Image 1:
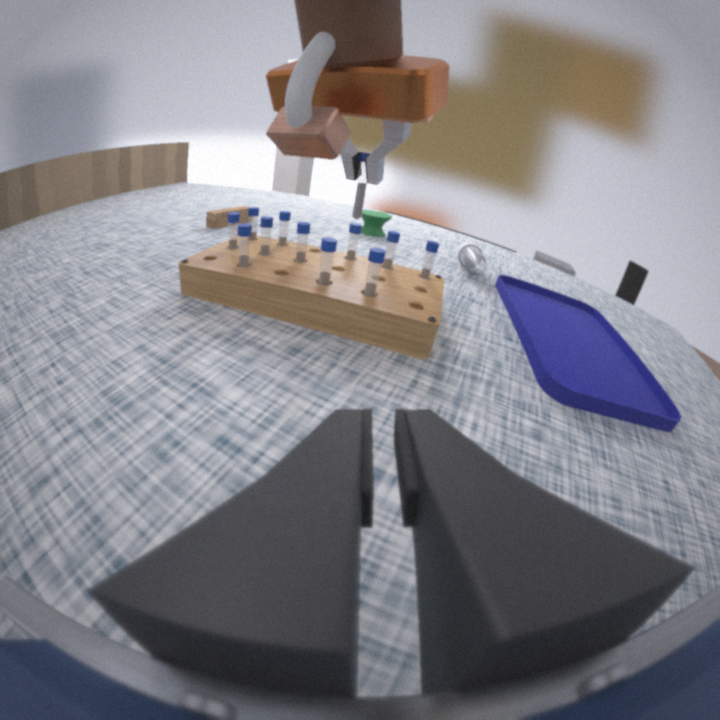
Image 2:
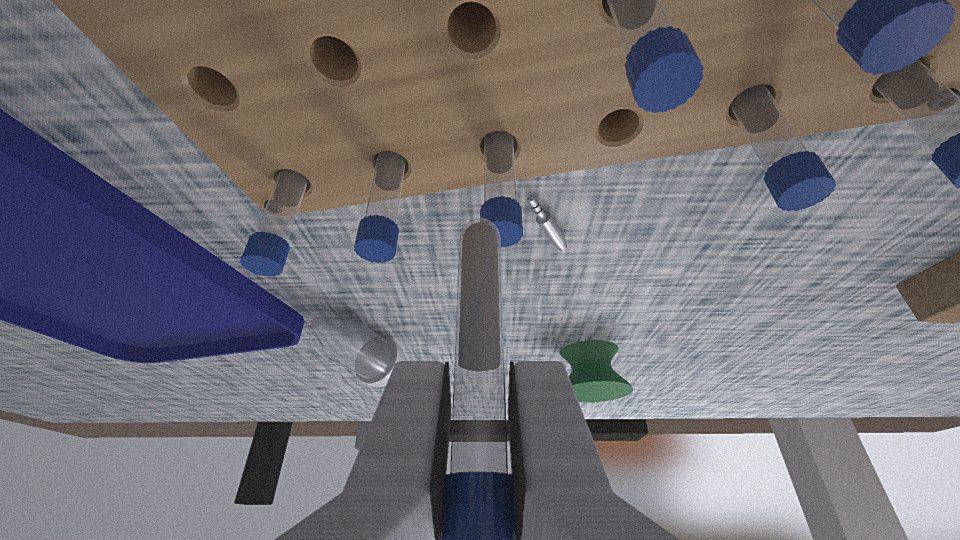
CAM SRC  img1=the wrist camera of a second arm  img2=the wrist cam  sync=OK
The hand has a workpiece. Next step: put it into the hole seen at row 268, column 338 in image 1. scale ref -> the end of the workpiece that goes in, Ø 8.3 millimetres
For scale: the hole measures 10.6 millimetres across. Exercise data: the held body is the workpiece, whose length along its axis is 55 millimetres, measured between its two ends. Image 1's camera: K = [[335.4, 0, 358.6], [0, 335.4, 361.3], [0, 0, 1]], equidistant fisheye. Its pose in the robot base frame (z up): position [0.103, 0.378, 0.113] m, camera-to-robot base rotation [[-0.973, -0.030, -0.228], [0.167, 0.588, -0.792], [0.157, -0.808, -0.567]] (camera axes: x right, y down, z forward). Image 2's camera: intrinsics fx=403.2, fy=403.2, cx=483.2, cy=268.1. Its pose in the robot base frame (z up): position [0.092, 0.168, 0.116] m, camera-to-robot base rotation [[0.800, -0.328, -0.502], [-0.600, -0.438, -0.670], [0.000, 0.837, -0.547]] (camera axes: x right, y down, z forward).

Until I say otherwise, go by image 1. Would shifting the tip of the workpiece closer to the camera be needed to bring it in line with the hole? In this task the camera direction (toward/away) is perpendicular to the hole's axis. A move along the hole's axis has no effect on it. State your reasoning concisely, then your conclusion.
Image 1: leading end at (356, 220), hole at (338, 268)
Image 2: leading end at (479, 223), hole at (471, 30)
Let g be the gap along the axis, d the offset away from image 1's camera, and s the offset to the right in image 1
s ≈ 7.6 mm
In image 1 it looks 40.6 mm out along the axis: 0.94 g + 0.33 d - 0.01 s = 40.6
In image 2 it looks 34.3 mm out along the axis: 0.44 g + 0.78 d + 0.45 s = 34.3
Solving: g = 36.6 mm, d = 18.9 mm
=> Yes
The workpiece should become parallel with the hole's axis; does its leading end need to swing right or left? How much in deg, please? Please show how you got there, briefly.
Leading end at (356, 220)
50 mm back along its center line: (366, 158)
If it were straight, that would be at (366, 158)
The difference has a component of 0.2 px left
At about 1.34 px/mm, that's 0.2 / 1.34 = 0.1 mm
Its back end leans asin(0.1 / 50) = 0° that way
=> 0°
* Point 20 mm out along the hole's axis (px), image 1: (342, 244)
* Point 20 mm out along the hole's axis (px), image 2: (470, 85)
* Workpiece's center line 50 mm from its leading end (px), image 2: (479, 500)
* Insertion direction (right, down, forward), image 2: [0.00, -0.84, 0.55]
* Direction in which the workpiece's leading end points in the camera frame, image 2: [0.00, -0.84, 0.55]
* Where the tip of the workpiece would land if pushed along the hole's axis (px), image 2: (480, 113)
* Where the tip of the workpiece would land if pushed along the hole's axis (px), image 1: (349, 262)
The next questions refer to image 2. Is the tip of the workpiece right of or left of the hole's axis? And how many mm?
Right, 2.4 mm
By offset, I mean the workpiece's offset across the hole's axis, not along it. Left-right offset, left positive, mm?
-2.4 mm
